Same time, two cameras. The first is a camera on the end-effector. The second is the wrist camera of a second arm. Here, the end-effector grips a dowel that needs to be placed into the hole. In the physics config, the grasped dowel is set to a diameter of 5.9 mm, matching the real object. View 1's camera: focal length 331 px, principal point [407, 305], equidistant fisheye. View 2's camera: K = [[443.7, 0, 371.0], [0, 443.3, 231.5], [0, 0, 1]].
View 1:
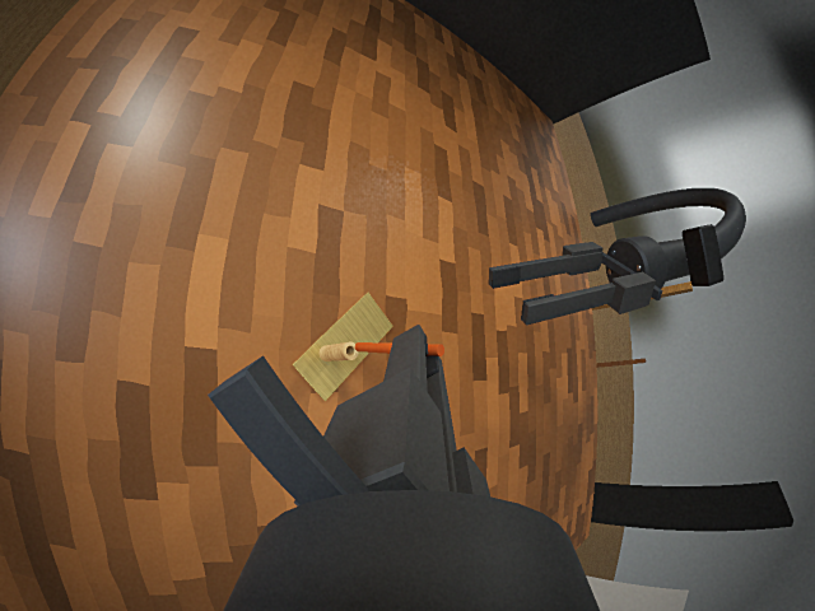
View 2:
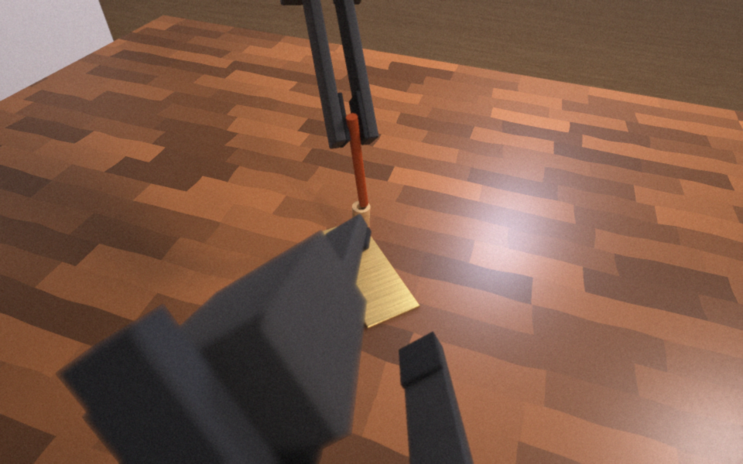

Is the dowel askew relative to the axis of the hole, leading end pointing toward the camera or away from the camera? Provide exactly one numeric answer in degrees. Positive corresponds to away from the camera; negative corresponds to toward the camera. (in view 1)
-6

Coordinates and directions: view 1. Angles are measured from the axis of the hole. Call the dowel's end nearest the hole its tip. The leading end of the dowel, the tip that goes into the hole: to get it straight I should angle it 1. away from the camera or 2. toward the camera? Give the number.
1

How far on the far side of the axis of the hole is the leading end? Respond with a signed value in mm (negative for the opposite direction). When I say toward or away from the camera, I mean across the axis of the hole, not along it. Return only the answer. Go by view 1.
3

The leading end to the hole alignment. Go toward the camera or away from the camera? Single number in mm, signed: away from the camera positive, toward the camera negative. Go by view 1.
-3
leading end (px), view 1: [358, 346]
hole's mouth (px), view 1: [350, 351]
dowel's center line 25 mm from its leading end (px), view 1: [385, 348]
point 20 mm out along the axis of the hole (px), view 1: [367, 349]
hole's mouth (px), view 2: [361, 206]
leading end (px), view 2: [363, 203]
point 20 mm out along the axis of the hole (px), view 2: [361, 181]
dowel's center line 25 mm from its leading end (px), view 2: [359, 174]
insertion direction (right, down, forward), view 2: [-0.04, 0.71, 0.70]
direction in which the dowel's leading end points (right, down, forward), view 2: [0.08, 0.64, 0.76]
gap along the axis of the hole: 5 mm
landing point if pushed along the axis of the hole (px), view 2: [363, 209]
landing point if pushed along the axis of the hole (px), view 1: [354, 347]

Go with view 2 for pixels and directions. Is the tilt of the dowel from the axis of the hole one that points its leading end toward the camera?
no

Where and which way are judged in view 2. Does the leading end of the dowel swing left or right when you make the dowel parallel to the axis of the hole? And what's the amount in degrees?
7° left

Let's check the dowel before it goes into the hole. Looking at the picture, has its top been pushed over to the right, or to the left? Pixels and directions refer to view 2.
Left
